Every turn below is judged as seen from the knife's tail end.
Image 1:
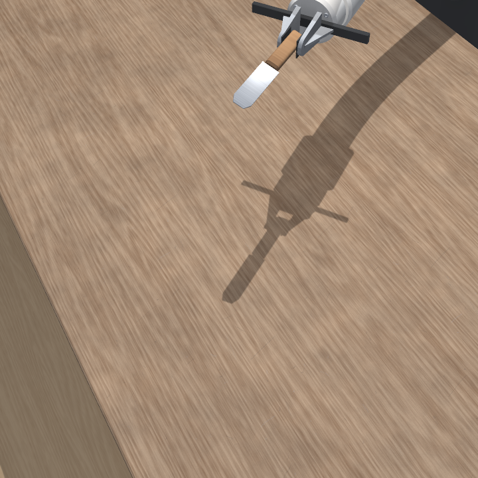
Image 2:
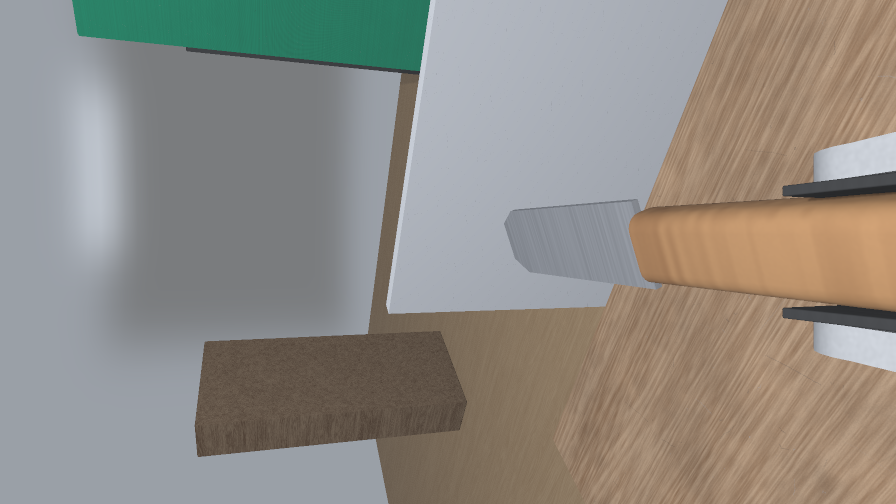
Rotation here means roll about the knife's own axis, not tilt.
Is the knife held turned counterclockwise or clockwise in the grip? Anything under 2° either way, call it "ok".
Counterclockwise
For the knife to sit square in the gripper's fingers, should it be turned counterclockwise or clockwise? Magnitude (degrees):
Clockwise, 20°
